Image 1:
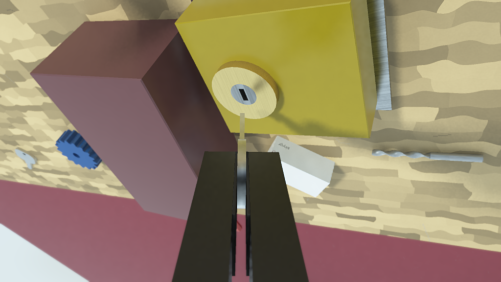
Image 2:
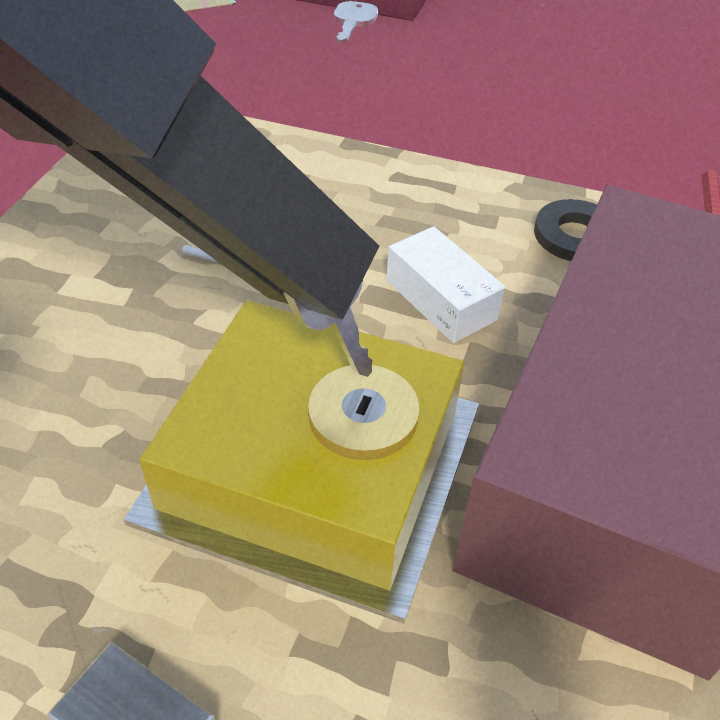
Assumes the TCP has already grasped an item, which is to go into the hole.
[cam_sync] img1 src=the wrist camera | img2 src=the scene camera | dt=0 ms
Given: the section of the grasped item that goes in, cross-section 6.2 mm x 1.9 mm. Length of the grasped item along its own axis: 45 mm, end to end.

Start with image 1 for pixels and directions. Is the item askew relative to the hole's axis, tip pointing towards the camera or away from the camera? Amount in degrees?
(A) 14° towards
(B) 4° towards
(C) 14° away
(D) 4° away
C

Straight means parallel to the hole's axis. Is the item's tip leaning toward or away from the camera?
It's leaning away from the camera.

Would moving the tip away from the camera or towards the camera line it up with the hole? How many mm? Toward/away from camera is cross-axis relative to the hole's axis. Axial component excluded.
towards, 3 mm

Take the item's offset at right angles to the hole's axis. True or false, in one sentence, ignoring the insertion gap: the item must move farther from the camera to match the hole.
False, it must not move farther from the camera.

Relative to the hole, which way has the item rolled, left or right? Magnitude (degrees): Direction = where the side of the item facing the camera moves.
right, 19°

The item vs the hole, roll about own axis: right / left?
right

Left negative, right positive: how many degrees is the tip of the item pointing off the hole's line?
-16°

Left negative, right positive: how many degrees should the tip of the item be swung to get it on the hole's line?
16°
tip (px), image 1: (242, 114)
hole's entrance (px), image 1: (243, 94)
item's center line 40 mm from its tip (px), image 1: (241, 187)
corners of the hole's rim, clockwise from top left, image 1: (238, 88), (243, 88), (248, 100), (243, 100)
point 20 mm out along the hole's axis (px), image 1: (226, 127)
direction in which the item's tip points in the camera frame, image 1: [-0.01, -0.70, 0.71]
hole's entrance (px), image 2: (363, 405)
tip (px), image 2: (367, 373)
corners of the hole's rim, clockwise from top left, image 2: (363, 395), (372, 397), (364, 415), (355, 413)
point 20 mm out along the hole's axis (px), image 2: (366, 355)
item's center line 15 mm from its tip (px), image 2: (348, 332)
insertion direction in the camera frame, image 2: [-0.03, 0.67, 0.74]
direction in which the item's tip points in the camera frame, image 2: [0.33, 0.72, 0.62]
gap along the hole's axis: 8 mm
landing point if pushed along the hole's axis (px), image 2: (366, 393)
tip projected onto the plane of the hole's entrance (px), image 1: (248, 102)
